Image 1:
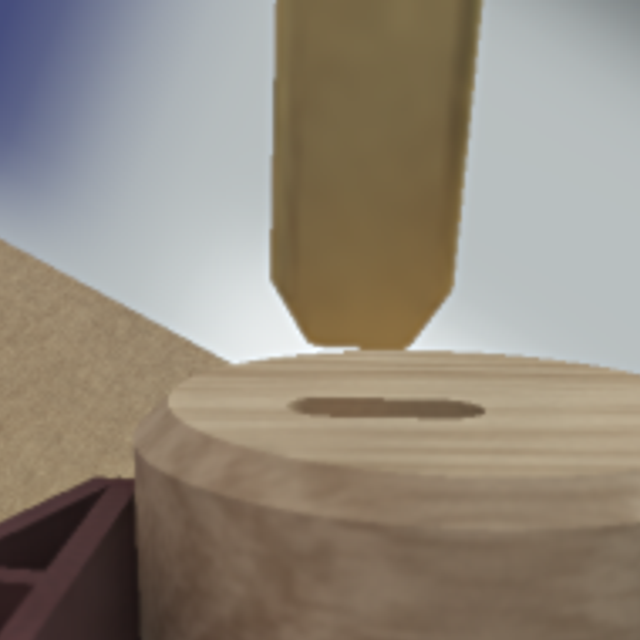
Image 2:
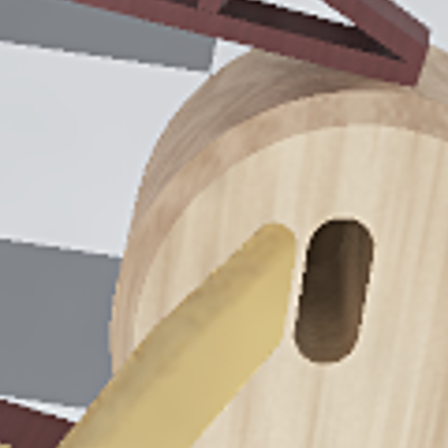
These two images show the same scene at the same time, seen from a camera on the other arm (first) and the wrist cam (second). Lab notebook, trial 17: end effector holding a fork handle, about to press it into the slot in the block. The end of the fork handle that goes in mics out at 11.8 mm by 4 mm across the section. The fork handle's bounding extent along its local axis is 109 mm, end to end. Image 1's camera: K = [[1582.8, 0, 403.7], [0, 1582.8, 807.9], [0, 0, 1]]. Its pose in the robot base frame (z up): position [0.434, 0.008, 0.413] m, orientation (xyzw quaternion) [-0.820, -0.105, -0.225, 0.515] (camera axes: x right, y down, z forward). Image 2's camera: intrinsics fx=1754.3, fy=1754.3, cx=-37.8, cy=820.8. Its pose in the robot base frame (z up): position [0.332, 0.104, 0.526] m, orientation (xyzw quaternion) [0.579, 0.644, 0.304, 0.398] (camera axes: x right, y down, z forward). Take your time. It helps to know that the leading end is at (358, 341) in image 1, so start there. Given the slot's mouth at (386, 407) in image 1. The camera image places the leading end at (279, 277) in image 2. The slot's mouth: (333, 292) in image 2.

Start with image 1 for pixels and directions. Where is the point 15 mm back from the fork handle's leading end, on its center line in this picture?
(373, 101)
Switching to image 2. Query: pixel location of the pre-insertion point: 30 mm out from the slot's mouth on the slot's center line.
(347, 399)
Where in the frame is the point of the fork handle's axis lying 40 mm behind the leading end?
(143, 419)
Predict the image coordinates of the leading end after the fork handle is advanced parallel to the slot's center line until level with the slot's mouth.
(278, 260)
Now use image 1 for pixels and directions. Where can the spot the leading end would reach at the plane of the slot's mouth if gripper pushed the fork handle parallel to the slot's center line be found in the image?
(356, 425)
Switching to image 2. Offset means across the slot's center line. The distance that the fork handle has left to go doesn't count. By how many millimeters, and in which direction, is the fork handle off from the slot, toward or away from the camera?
4 mm toward the camera
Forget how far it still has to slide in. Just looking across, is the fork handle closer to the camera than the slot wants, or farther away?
closer
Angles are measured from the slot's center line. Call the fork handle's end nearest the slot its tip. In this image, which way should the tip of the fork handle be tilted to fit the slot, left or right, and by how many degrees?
Left, 15 degrees
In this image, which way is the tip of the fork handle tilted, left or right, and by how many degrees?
Right, 15 degrees
